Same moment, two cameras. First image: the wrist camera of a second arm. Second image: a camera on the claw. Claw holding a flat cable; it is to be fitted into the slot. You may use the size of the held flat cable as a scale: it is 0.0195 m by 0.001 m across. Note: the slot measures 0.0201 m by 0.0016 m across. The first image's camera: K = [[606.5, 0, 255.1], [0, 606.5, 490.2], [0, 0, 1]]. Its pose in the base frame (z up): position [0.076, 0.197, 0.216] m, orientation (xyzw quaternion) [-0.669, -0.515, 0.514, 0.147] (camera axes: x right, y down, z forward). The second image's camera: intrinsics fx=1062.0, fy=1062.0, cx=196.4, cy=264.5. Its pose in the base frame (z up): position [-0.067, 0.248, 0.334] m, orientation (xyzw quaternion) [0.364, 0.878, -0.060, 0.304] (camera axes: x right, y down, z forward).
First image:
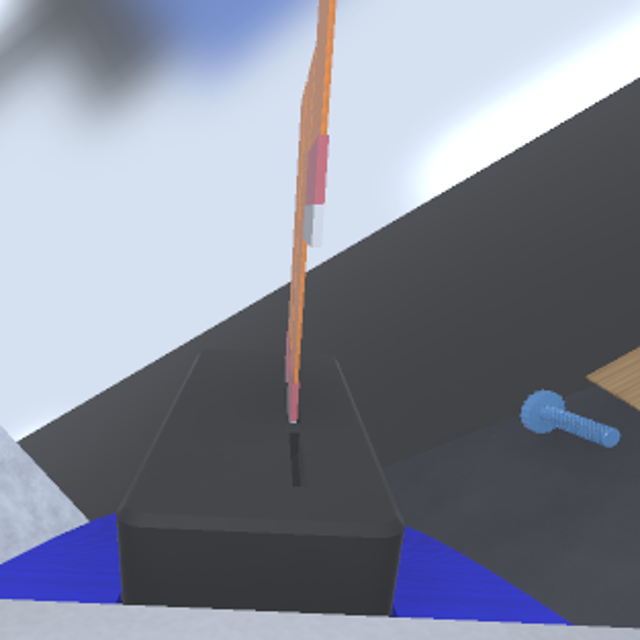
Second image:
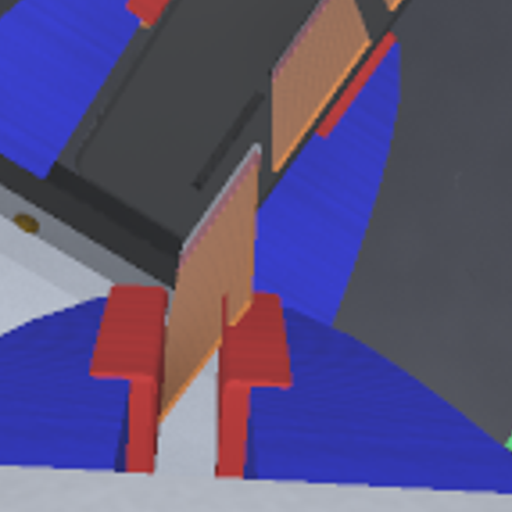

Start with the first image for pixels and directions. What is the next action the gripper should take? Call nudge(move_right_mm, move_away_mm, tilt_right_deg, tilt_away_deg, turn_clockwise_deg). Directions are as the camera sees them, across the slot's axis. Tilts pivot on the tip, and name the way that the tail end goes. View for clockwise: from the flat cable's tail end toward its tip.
nudge(0.0, -0.2, 0, 0, 0)
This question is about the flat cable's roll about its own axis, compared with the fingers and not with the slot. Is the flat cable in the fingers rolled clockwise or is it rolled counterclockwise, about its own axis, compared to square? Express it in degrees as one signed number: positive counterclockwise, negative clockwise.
-30
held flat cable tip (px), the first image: (311, 242)
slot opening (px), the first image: (296, 455)
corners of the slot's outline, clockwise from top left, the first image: (289, 430), (299, 430), (305, 486), (292, 485)
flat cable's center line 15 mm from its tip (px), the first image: (320, 91)
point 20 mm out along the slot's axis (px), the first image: (307, 301)
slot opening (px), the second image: (227, 142)
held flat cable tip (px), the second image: (221, 196)
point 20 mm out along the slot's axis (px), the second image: (222, 182)
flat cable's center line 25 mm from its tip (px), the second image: (211, 265)
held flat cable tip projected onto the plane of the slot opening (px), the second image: (228, 141)
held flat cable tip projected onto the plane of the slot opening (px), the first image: (296, 454)
